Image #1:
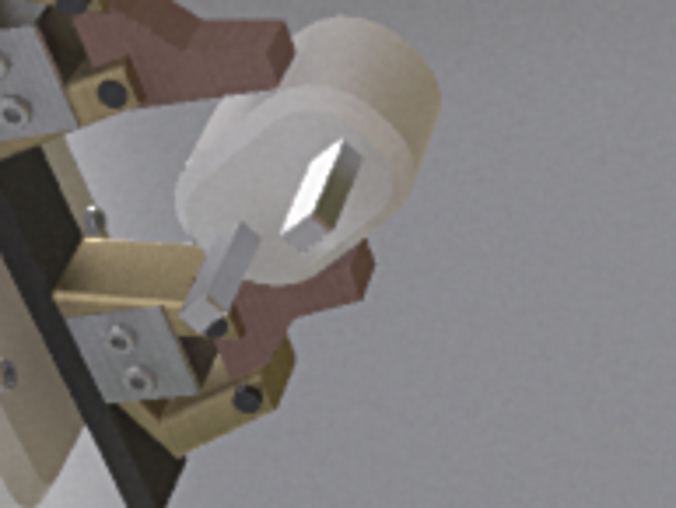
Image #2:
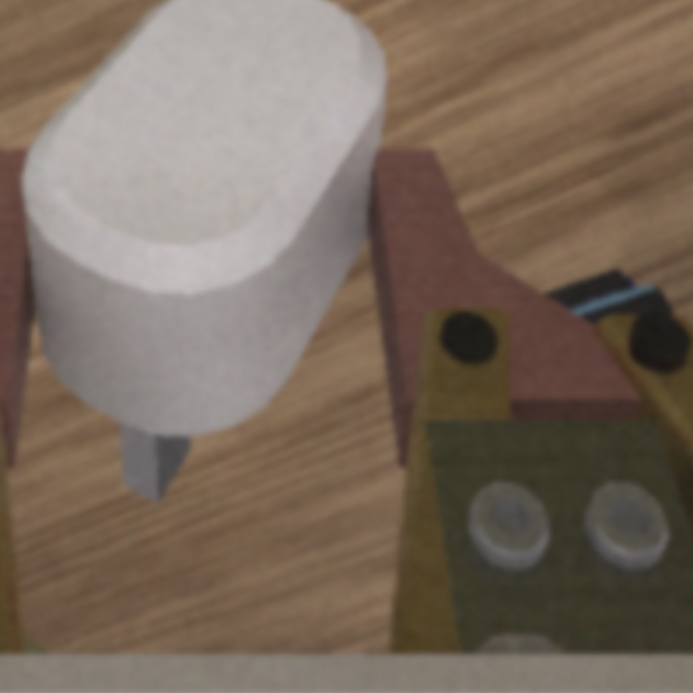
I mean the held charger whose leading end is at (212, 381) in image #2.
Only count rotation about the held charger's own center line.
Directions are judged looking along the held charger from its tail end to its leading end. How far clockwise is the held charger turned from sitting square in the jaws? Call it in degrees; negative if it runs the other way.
30

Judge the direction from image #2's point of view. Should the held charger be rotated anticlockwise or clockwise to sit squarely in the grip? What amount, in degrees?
anticlockwise, 30°

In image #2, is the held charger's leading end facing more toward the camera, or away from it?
away
